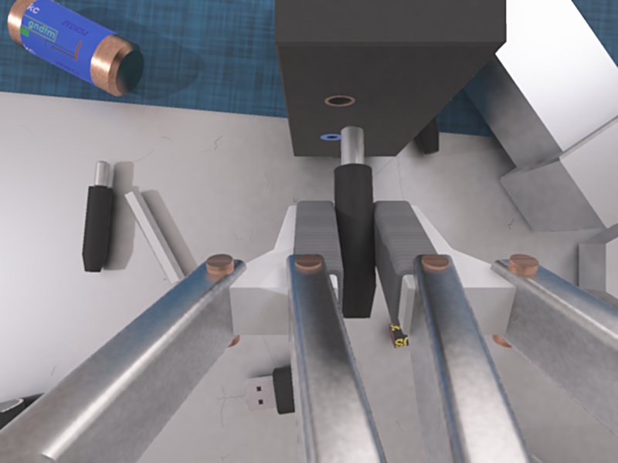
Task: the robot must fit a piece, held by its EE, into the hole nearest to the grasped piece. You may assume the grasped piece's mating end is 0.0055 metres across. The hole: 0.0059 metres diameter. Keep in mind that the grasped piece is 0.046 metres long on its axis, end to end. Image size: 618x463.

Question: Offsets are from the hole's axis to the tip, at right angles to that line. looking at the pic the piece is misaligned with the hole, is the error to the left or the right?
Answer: to the right
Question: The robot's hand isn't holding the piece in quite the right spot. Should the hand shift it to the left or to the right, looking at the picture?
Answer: It should shift it to the left.
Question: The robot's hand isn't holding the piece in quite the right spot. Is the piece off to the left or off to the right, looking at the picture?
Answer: It's off to the right.
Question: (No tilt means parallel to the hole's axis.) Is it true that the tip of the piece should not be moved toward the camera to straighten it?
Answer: No
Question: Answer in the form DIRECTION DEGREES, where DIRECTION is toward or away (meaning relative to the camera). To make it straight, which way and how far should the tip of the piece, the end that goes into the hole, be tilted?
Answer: toward 11
